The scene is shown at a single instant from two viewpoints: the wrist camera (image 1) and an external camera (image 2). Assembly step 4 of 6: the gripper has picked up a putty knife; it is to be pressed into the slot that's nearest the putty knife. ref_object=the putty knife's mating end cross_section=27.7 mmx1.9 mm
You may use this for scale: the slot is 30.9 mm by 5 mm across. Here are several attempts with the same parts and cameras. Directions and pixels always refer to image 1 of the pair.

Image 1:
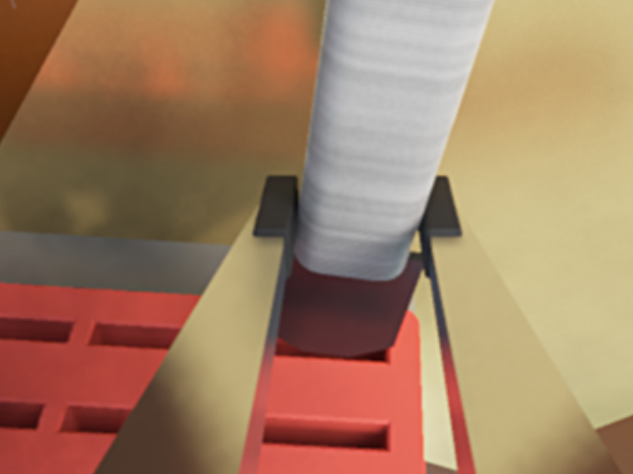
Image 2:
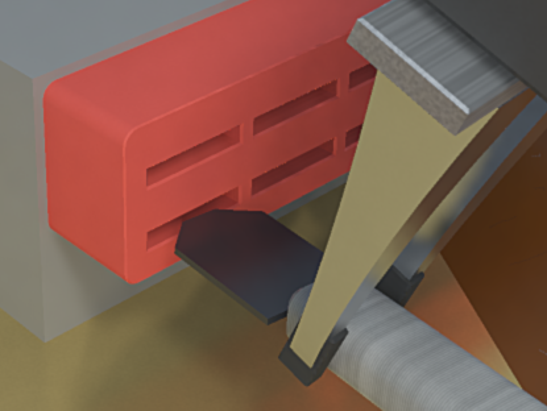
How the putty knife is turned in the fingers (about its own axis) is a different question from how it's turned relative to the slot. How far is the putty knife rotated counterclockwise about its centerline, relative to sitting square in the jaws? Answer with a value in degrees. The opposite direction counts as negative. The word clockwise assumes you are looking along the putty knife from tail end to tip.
-3.9
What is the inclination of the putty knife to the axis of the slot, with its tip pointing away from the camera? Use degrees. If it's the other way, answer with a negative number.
-0.5
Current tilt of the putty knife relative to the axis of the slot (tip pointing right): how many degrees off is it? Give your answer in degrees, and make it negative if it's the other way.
-4.4
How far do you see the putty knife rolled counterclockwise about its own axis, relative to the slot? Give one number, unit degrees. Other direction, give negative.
-2.0
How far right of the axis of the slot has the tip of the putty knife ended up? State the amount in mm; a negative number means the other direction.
1.4
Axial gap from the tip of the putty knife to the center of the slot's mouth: 2.6 mm

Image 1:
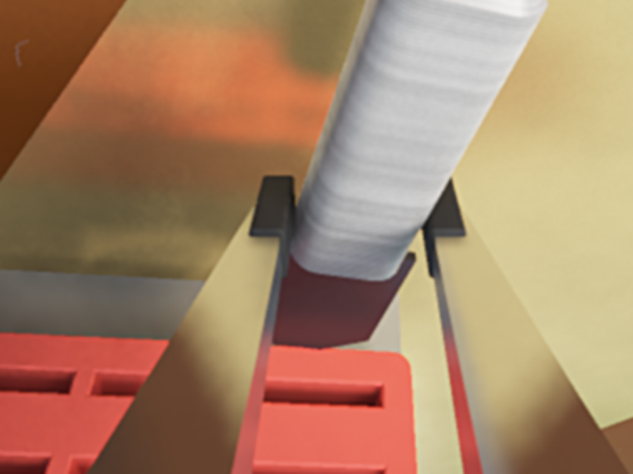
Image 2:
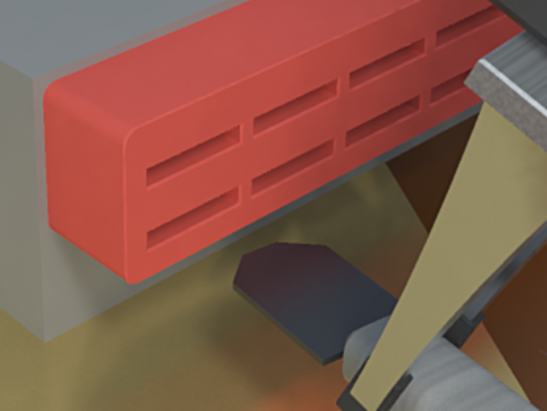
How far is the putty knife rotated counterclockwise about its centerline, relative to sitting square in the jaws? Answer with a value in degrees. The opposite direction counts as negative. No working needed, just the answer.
-0.1
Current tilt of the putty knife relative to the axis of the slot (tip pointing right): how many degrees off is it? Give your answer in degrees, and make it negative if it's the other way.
-8.5
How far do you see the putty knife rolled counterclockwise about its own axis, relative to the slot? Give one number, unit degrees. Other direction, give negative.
0.0
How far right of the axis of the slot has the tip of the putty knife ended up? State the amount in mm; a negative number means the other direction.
-5.5
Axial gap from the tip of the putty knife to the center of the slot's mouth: 16.9 mm
